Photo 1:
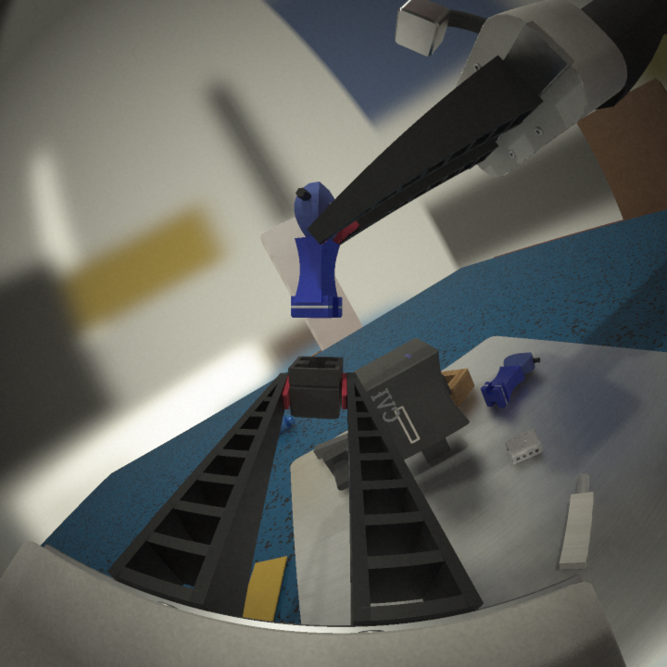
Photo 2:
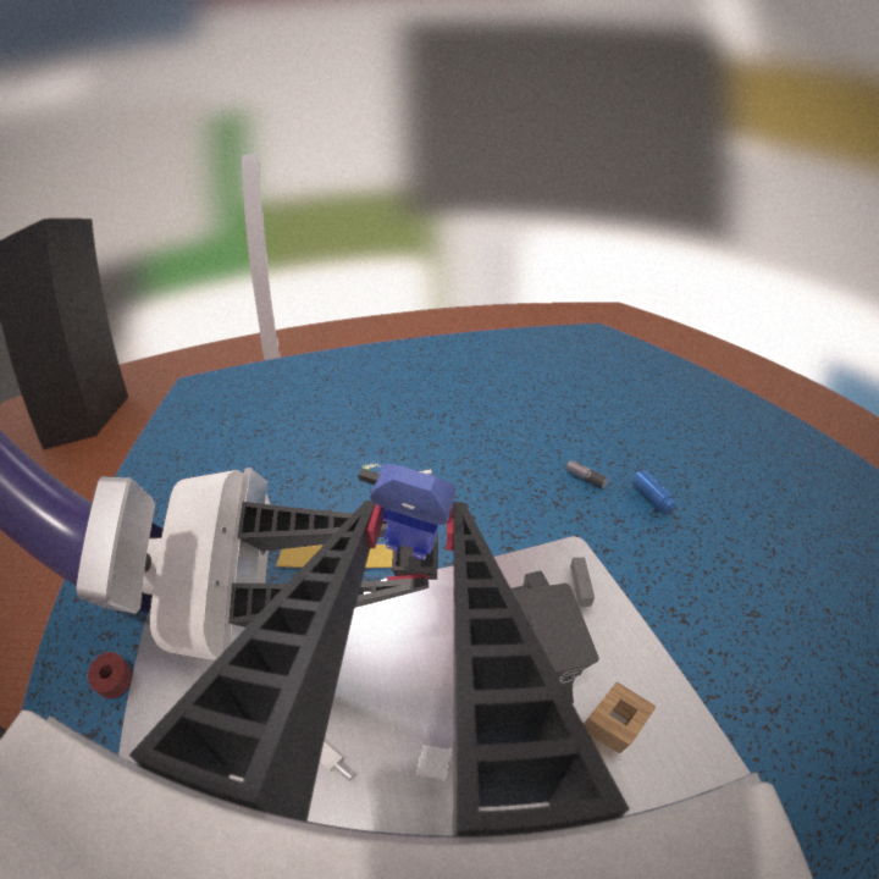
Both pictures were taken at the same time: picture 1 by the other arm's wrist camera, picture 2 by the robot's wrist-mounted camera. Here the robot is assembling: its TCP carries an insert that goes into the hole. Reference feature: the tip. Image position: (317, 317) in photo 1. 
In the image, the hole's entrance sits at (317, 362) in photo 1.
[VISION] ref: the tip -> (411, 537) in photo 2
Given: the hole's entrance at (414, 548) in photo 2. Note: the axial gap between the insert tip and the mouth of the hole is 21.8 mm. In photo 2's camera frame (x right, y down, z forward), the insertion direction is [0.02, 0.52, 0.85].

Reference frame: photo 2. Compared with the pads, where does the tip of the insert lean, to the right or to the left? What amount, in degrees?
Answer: Left, 6 degrees
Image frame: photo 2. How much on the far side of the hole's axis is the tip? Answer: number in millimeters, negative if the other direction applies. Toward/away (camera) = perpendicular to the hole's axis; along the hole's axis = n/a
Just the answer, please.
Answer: -0.3
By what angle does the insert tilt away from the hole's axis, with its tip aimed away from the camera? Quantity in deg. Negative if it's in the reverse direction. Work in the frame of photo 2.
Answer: 2
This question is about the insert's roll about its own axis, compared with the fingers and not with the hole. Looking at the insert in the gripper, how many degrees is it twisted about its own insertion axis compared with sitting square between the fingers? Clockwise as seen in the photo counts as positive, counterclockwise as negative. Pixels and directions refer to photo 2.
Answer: 15°
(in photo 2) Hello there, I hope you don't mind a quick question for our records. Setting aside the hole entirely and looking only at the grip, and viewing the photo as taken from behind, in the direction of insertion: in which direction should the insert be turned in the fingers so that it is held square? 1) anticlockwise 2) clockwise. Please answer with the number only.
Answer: 1
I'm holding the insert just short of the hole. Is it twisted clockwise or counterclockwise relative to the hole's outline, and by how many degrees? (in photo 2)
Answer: Clockwise, 15 degrees.
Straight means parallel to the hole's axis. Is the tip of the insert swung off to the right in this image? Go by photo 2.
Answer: No.
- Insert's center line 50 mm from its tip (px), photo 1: (318, 214)
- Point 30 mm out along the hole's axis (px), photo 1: (316, 300)
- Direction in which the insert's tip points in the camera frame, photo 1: [-0.01, 1.00, 0.08]
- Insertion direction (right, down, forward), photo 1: [0.00, 0.99, 0.17]
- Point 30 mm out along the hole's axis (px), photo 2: (410, 530)
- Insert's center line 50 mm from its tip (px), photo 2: (413, 495)
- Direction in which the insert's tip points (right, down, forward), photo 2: [-0.08, 0.51, 0.85]
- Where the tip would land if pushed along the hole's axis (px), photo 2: (414, 549)
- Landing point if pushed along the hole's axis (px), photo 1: (317, 362)
